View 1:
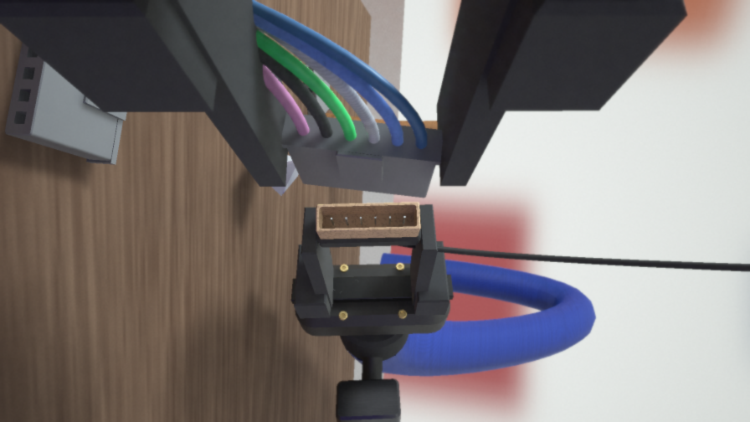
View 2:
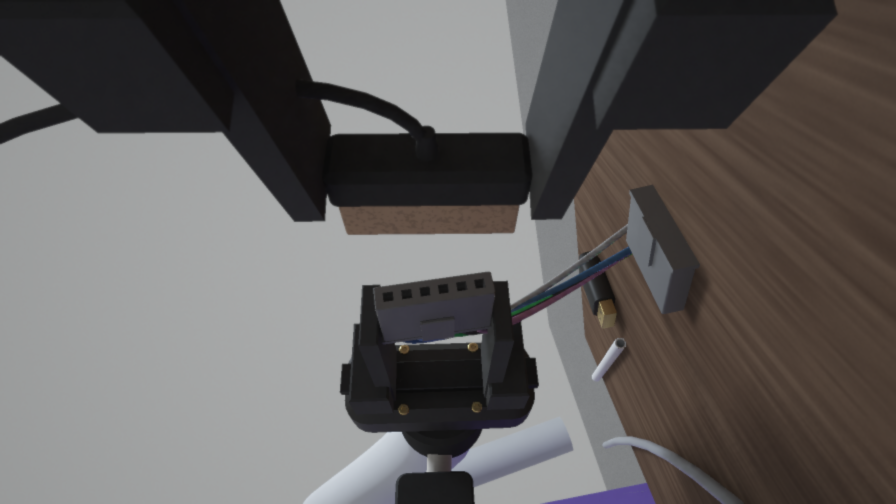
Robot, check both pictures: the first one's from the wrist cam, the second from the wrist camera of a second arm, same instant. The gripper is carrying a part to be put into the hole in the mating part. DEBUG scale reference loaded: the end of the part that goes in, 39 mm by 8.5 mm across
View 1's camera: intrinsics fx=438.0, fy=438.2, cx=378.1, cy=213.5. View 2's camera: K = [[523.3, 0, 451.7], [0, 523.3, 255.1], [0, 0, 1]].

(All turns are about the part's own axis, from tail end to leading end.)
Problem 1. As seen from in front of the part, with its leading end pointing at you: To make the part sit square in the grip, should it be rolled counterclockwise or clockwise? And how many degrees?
Clockwise, 7°
